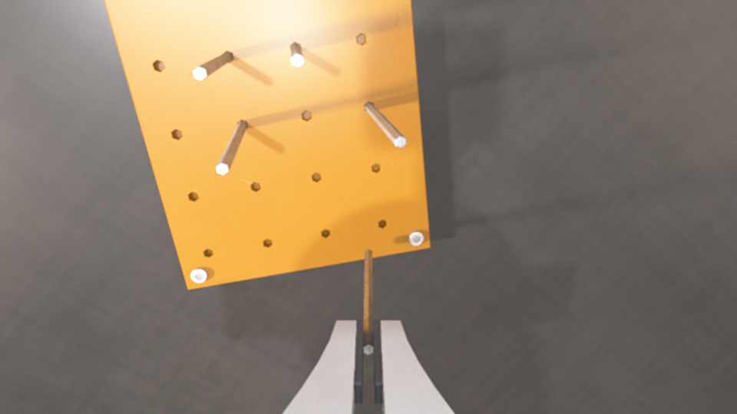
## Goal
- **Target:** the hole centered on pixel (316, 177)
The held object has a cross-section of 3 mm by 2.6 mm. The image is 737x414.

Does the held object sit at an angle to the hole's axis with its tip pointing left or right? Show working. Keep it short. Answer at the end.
Tip at (368,252)
50 mm back along its center line: (368,338)
If it were straight, that would be at (396,335)
The difference has a component of 27.4 px left
At about 3.8 px/mm, that's 27.4 / 3.8 = 7.2 mm
Its tail end leans asin(7.2 / 50) = 8° that way, so its tip points right
So: right
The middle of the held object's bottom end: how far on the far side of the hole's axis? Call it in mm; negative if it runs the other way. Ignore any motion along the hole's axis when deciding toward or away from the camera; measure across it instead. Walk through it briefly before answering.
Tip at (368,252), hole at (316,177)
Gap along the axis ≈ 6.2 mm
Pushed straight in, it lands at (366,245)
Its miss has a component of 78.1 px to the far side
Scale that way ≈ 2.6 px/mm
Offset = 78.1 / 2.6 = 30.0 mm
So: +30.0
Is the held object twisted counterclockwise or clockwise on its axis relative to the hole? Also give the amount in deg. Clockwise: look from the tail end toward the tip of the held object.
Unclear from this view: probably between 19° clockwise and 10° counterclockwise. A closer look or another angle would help.
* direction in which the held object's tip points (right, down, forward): [0.00, -0.37, 0.93]
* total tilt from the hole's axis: 8°
